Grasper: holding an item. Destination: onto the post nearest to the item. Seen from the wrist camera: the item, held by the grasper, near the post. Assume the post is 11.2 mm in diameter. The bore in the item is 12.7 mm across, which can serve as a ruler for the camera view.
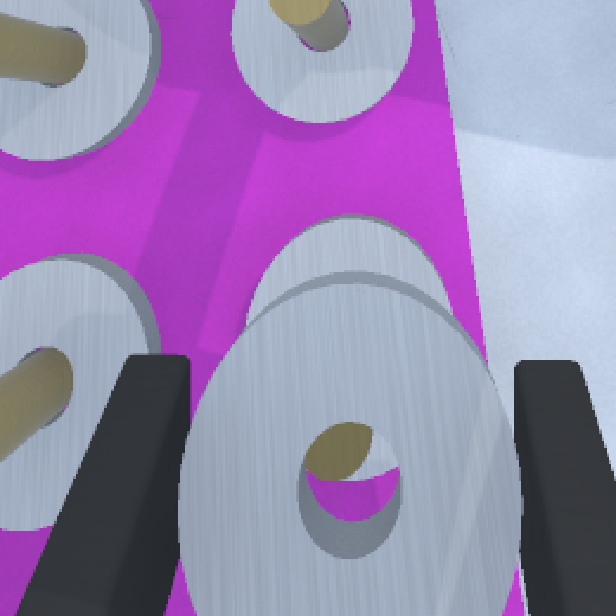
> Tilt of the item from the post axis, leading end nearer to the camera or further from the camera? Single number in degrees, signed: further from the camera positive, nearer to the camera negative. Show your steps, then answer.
Leading end at (353,458)
10 mm back along its center line: (349,491)
If it were straight, that would be at (349,490)
The difference has a component of 0.6 px further from the camera
At about 10.87 px/mm, that's 0.6 / 10.87 = 0.1 mm
Its tail end leans asin(0.1 / 10) = 1° that way, so its leading end points nearer to the camera
=> -1
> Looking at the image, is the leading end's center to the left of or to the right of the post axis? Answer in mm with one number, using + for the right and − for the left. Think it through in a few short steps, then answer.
Leading end at (353,458), post at (333,429)
Gap along the axis ≈ 6.6 mm
Pushed straight on, it lands at (355,439)
Its miss has a component of 23.7 px to the right
Scale that way ≈ 7.21 px/mm
Offset = 23.7 / 7.21 = 3.3 mm
=> 3.3
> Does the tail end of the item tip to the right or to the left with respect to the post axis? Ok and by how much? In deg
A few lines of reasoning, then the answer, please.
Leading end at (353,458)
10 mm back along its center line: (349,491)
If it were straight, that would be at (349,490)
The difference has a component of 0.2 px to the left
At about 8.41 px/mm, that's 0.2 / 8.41 = 0.0 mm
Its tail end leans asin(0.0 / 10) = 0° that way
=> 0°
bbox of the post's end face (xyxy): [293, 379, 372, 481]
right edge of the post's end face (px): (372,438)
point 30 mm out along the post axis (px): (313,532)
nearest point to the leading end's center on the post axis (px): (329,447)
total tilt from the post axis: 0°
